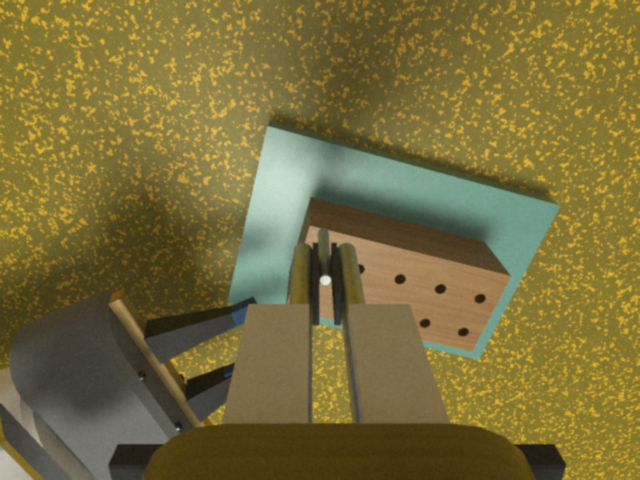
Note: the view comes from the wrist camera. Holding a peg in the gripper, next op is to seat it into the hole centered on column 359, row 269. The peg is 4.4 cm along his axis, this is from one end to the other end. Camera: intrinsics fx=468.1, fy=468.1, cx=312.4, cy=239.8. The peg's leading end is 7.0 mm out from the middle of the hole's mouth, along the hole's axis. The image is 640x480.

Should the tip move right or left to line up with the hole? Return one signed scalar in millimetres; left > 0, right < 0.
-14.8
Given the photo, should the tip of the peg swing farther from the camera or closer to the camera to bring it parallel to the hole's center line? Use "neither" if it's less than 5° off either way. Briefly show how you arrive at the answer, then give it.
Tip at (323, 232)
30 mm back along its center line: (324, 263)
If it were straight, that would be at (324, 263)
The difference has a component of 0.2 px closer to the camera
At about 2.21 px/mm, that's 0.2 / 2.21 = 0.1 mm
Its rear end leans asin(0.1 / 30) = 0° that way
So: neither
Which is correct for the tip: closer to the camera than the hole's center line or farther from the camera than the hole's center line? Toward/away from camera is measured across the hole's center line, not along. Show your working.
Tip at (323, 232), hole at (359, 269)
Gap along the axis ≈ 7.0 mm
Pushed straight in, it lands at (322, 226)
Its miss has a component of 46.5 px closer to the camera
Scale that way ≈ 1.86 px/mm
Offset = 46.5 / 1.86 = 25.0 mm
So: Closer
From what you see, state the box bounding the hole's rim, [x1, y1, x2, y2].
[353, 264, 364, 274]
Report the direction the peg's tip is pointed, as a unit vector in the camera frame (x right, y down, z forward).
[0.00, -0.42, 0.91]
